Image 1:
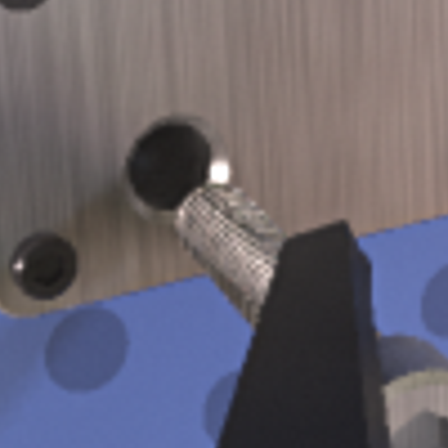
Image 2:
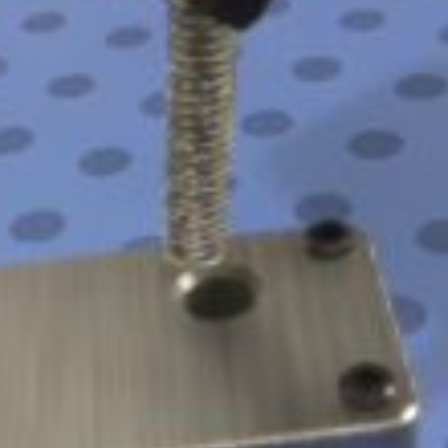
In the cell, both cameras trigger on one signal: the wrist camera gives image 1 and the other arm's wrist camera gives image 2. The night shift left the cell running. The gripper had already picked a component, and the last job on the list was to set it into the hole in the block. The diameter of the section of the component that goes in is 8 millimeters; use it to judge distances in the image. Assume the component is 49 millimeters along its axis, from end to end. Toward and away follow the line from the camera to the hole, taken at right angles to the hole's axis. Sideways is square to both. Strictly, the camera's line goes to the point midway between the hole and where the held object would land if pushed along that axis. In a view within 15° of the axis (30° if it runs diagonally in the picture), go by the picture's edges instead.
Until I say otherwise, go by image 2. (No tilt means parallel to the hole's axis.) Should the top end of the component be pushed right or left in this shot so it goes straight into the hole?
Left.
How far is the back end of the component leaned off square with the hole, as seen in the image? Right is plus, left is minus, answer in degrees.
8°
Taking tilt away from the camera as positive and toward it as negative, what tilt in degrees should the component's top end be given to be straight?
-3°
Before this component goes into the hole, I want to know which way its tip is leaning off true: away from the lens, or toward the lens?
Toward the lens
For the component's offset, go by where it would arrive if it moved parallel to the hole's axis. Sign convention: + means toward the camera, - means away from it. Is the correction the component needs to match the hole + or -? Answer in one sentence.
The correction is +.
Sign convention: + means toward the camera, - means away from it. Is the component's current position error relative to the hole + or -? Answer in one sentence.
The error is -.
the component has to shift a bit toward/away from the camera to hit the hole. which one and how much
toward, 4.9 mm
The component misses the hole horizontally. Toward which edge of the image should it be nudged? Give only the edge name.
right
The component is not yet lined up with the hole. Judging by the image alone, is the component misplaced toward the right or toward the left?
Toward the left
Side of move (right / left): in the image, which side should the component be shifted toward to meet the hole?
Right
